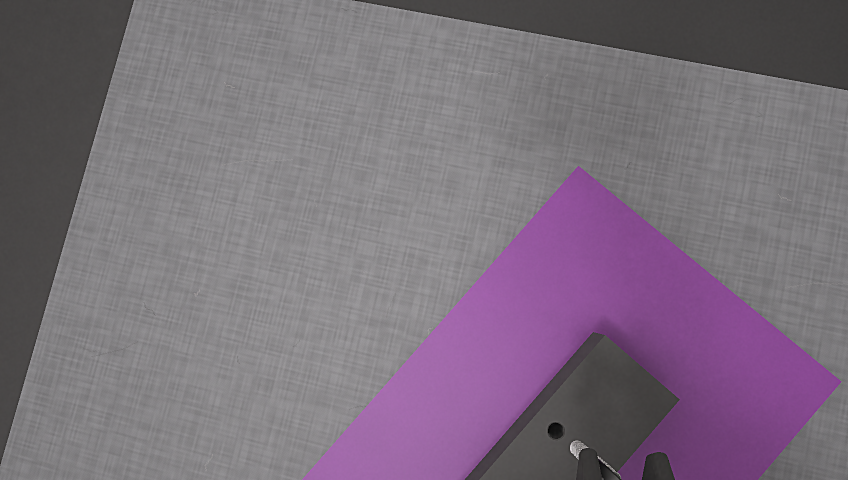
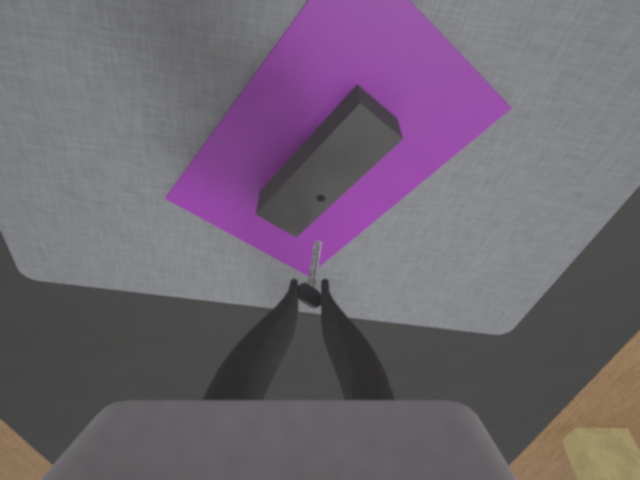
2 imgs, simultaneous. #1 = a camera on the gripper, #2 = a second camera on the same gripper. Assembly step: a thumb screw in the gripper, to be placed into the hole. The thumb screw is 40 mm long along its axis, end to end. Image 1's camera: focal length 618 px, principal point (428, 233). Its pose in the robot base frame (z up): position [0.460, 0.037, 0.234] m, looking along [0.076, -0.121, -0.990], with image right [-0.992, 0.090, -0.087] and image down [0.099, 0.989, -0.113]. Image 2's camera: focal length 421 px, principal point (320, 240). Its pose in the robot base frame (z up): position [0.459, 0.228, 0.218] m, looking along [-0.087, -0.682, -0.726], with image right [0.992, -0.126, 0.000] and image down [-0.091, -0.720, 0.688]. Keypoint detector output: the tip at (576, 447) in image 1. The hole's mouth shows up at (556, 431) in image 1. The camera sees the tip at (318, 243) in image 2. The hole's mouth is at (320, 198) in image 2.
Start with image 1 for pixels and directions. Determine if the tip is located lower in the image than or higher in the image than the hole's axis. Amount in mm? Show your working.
Tip at (576, 447), hole at (556, 431)
Gap along the axis ≈ 34.5 mm
Pushed straight in, it lands at (560, 423)
Its miss has a component of 8.0 px up in the image
Scale that way ≈ 3.18 px/mm
Offset = 8.0 / 3.18 = 2.5 mm
=> higher, 2.5 mm
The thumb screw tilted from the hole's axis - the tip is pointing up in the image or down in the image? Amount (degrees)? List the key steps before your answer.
Tip at (576, 447)
20 mm back along its center line: (598, 467)
If it were straight, that would be at (589, 467)
The difference has a component of 0.3 px down in the image
At about 4.39 px/mm, that's 0.3 / 4.39 = 0.1 mm
Its rear end leans asin(0.1 / 20) = 0° that way
=> 0 deg
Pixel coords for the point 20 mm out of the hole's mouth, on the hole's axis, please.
(564, 445)
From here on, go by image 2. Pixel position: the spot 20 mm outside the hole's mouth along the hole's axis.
(320, 221)
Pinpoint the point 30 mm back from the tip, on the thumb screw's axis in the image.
(310, 287)
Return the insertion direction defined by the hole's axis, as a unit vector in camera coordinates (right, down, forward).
[0.00, -0.69, 0.73]
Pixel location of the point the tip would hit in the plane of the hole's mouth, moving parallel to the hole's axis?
(318, 202)
